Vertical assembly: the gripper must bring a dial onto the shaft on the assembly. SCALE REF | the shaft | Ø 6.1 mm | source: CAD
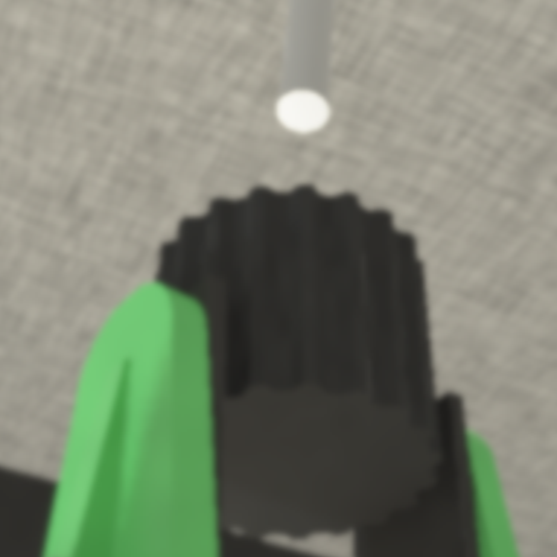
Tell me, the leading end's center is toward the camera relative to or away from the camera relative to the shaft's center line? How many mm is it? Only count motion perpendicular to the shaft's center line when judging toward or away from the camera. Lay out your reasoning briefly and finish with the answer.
Leading end at [290, 276], shaft at [303, 111]
Gap along the axis ≈ 27.4 mm
Pushed straight on, it lands at [303, 110]
Its miss has a component of 0.8 px toward the camera
Scale that way ≈ 6.46 px/mm
Offset = 0.8 / 6.46 = 0.1 mm
So: toward, 0.1 mm

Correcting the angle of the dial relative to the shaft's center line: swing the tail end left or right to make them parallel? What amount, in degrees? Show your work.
Leading end at [290, 276]
20 mm back along its center line: [291, 434]
If it were straight, that would be at [277, 428]
The difference has a component of 14.4 px right
At about 10.29 px/mm, that's 14.4 / 10.29 = 1.4 mm
Its tail end leans asin(1.4 / 20) = 4° that way, so its leading end points left
So: left, 4°

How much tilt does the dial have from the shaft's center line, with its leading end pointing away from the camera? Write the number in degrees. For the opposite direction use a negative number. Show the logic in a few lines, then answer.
If it were straight, the dial would be seen about 47° from end-on
It's seen about 50° from end-on
Its tail end leans 50 - 47 = 3° away from the camera, so its leading end points toward the camera
So: -3

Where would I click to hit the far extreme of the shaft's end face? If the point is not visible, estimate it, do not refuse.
[301, 130]

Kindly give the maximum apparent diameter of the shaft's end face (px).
50 px

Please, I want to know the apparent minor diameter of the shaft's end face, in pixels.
39 px

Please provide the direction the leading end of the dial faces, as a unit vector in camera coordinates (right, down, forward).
[-0.01, -0.80, 0.60]

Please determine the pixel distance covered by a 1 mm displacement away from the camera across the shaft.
6.5

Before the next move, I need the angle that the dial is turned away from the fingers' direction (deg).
0°

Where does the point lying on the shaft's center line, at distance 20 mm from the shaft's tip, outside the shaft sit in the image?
[293, 228]

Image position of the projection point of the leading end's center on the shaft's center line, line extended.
[289, 277]
